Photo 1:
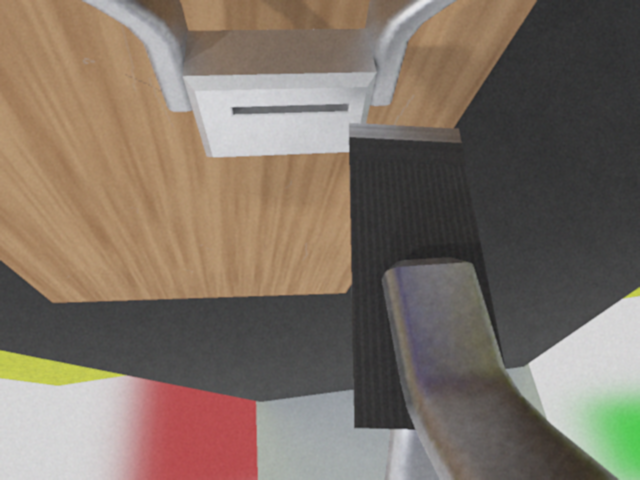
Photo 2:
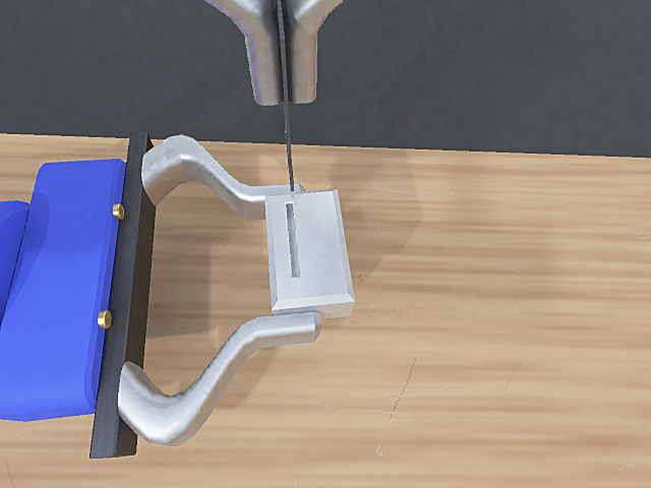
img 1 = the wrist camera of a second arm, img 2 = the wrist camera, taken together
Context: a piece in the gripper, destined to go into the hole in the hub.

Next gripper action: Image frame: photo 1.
Tilt the piece's tail end 6 degrees right, pivoting on its tip. Move the piece 22.7 mm left and 6.9 mm to the near side. Then slide it straight in.
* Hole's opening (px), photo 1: (291, 110)
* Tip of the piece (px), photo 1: (403, 127)
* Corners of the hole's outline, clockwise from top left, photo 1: (231, 107), (349, 104), (348, 112), (233, 115)
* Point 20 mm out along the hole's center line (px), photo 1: (298, 186)
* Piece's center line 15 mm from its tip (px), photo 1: (409, 184)
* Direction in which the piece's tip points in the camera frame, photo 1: [0.02, -0.88, 0.48]
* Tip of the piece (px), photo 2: (289, 163)
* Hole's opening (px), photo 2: (292, 238)
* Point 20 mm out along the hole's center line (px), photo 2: (289, 201)
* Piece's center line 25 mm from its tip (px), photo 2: (286, 111)
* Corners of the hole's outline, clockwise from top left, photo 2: (285, 203), (292, 202), (299, 276), (292, 277)
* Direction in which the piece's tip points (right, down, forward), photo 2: [-0.05, 0.34, 0.94]
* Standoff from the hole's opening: 4.8 mm
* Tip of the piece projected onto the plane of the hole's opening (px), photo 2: (290, 172)
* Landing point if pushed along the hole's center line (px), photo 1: (399, 111)

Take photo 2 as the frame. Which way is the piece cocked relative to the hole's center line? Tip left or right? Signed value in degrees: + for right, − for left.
0
